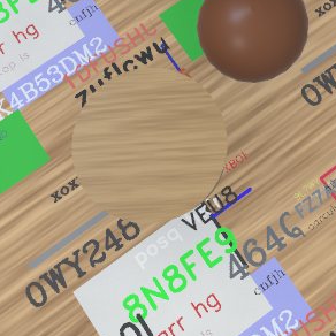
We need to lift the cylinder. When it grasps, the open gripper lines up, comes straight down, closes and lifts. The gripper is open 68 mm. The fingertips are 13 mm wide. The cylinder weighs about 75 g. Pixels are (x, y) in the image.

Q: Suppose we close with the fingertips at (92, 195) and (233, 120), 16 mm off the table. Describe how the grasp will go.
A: It's held firmly, and lifts cleanly.
